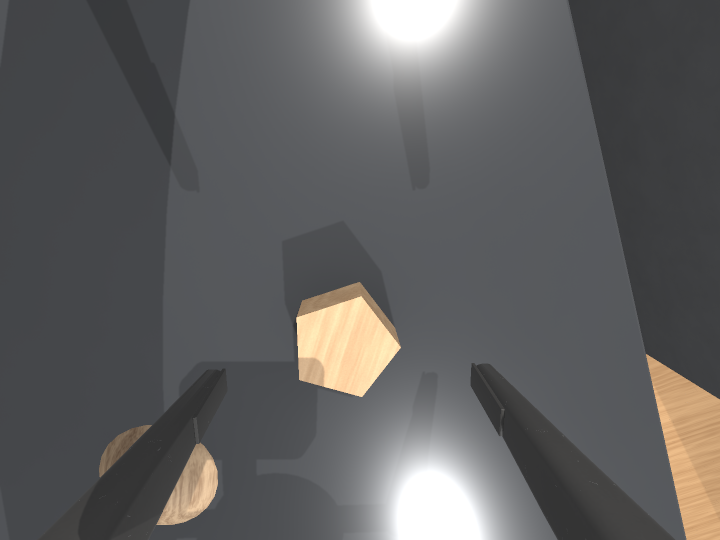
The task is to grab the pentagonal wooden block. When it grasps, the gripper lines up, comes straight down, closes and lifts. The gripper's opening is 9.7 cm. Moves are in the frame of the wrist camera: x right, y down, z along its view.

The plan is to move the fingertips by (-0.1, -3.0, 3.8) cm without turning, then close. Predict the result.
It slips out as the fingers close.

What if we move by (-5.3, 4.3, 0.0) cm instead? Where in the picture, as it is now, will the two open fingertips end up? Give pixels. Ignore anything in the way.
(92, 489) and (338, 482)

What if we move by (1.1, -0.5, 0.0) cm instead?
(254, 367) and (497, 362)

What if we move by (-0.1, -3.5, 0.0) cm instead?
(224, 289) and (468, 285)

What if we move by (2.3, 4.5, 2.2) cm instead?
(292, 467) and (508, 461)

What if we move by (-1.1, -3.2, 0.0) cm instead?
(197, 297) and (442, 293)

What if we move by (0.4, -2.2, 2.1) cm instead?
(250, 318) and (467, 314)

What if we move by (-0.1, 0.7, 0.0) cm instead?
(224, 397) and (468, 391)
